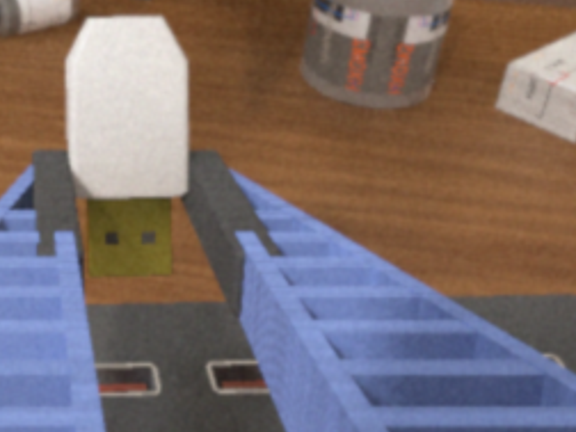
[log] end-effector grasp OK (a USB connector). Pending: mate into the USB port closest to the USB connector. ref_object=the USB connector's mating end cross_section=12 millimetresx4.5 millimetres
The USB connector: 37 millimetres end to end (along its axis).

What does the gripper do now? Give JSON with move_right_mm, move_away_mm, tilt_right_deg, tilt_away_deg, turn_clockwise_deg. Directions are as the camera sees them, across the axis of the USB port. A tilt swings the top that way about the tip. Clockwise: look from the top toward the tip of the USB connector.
{"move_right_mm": -0.8, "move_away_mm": 0.7, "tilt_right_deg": 5, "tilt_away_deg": -21, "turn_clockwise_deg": -2}
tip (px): (128, 271)
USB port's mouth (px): (115, 379)
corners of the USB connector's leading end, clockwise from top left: (86, 267), (167, 265), (172, 276), (88, 278)
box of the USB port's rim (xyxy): [74, 366, 158, 394]
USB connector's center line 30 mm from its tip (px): (125, 66)
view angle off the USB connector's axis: 70°
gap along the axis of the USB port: 23.0 mm
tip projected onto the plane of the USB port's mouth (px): (120, 383)
